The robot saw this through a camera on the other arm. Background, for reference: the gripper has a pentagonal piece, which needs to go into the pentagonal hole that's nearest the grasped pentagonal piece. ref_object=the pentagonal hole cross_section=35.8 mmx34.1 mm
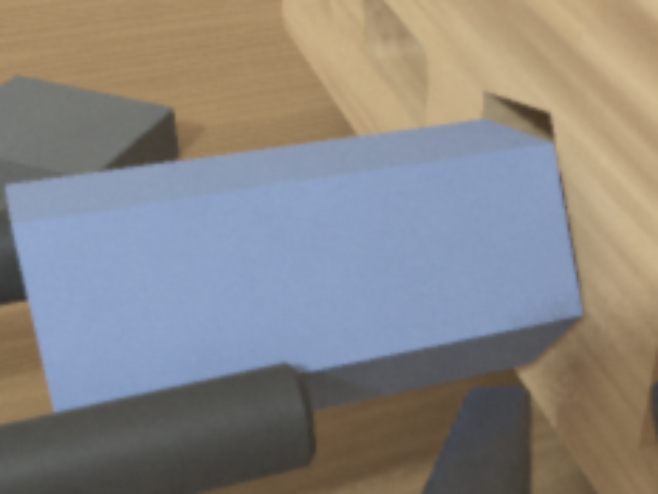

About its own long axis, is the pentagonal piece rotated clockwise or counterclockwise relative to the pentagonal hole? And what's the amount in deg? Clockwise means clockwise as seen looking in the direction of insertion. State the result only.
0°
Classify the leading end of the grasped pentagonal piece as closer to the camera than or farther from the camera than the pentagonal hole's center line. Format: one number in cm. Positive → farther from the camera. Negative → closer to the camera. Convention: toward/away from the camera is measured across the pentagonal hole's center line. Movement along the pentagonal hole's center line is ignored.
-0.3
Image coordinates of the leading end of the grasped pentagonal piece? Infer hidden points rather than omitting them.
[523, 239]
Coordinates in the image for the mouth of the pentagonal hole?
[521, 212]
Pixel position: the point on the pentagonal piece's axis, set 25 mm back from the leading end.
[345, 271]
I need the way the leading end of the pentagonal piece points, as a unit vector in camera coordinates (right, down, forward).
[0.92, -0.21, 0.34]
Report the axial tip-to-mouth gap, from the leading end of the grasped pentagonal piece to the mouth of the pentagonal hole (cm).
0.2
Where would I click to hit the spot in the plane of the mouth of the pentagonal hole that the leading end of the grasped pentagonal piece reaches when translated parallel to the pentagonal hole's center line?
[534, 237]
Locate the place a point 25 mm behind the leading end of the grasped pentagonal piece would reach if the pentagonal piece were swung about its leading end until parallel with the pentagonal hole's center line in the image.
[345, 271]
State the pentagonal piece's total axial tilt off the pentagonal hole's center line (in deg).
0
